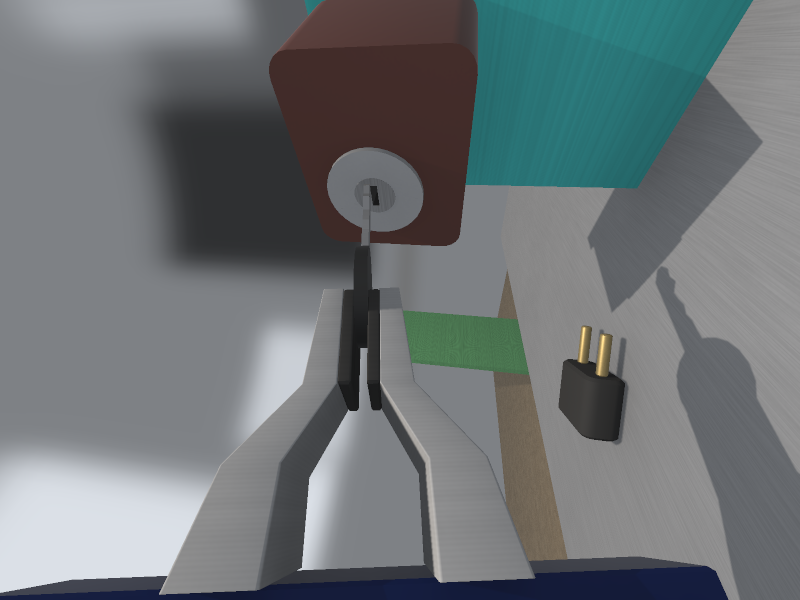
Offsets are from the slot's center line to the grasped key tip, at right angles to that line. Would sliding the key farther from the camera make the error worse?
No
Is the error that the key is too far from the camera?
No
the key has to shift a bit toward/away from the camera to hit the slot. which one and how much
away, 3 mm
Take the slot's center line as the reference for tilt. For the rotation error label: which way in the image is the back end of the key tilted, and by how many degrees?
Right, 10°
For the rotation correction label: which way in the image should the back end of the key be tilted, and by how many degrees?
Left, 10°
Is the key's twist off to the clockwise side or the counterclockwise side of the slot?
clockwise
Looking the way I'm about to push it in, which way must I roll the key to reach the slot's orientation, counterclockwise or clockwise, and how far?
Counterclockwise, 5°.
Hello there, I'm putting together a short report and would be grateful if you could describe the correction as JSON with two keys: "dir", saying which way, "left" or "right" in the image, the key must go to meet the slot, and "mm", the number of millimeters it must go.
{"dir": "right", "mm": 3}
